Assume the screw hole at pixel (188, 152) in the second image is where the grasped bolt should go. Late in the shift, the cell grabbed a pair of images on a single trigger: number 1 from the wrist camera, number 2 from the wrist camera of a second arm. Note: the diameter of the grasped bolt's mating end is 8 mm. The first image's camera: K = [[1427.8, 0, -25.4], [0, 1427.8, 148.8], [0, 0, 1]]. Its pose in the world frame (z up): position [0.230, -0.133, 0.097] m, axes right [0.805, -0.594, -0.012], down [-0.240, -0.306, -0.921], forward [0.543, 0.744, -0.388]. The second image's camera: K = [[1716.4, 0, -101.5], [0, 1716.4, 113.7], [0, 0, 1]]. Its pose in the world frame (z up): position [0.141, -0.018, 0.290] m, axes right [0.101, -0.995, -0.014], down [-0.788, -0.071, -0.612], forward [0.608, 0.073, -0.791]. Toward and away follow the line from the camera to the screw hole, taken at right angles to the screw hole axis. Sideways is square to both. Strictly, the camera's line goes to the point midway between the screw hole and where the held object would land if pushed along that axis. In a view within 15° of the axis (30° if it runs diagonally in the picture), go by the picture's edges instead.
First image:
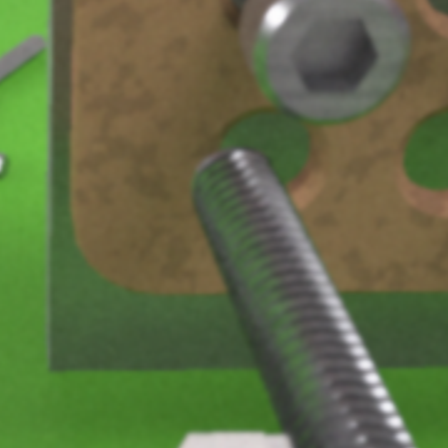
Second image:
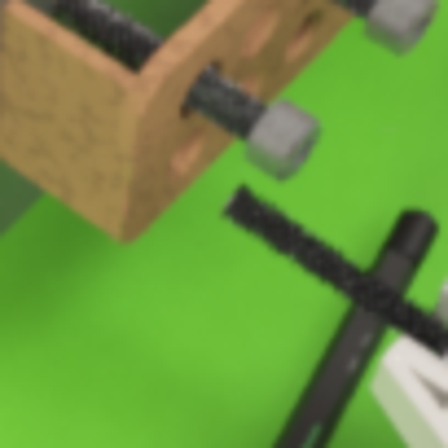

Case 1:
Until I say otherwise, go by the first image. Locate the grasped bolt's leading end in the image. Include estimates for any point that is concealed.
(233, 182)

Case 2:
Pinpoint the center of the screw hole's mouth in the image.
(269, 163)

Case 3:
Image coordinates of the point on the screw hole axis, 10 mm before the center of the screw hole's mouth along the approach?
(290, 207)

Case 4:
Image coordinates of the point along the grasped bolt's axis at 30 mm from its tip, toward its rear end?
(333, 410)

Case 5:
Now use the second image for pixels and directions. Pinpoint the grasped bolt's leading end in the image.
(231, 198)

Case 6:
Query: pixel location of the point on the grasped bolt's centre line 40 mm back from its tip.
(432, 336)

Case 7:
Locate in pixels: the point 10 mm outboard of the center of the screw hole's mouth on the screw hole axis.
(234, 182)

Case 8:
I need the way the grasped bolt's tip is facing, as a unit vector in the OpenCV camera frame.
[-0.78, -0.56, 0.27]

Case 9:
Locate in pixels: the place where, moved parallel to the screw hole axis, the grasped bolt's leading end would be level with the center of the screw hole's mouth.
(171, 159)

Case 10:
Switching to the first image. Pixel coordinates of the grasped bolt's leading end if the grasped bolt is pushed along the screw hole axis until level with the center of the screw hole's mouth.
(210, 128)

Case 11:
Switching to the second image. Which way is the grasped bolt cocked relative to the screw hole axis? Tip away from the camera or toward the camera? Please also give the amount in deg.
Toward, 9°

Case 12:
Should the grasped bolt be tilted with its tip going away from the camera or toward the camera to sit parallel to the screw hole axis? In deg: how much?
Away, 9°

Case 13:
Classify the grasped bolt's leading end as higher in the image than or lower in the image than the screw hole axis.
Lower

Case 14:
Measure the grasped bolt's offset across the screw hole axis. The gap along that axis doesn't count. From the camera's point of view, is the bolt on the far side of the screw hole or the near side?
The near side

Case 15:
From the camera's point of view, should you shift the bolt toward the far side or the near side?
The far side
